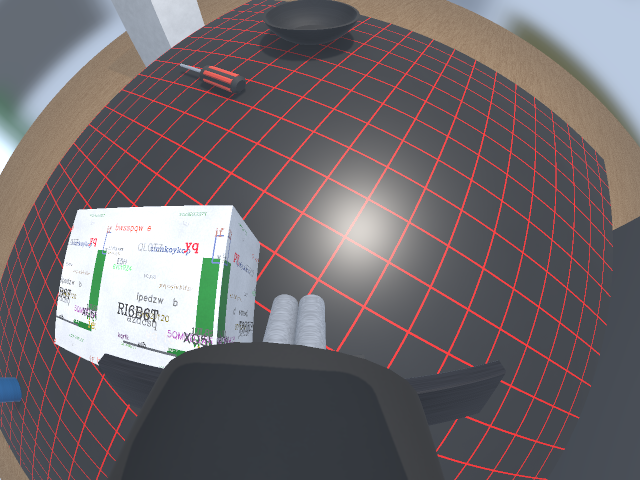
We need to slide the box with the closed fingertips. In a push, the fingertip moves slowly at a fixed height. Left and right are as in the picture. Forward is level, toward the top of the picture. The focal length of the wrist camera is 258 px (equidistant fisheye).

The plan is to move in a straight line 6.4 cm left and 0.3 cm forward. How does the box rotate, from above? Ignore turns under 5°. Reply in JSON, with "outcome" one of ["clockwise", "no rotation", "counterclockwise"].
{"outcome": "no rotation"}

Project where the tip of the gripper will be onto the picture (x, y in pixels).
(173, 297)

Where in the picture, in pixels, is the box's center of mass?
(150, 295)

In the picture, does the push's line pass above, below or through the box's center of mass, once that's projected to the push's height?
Through it
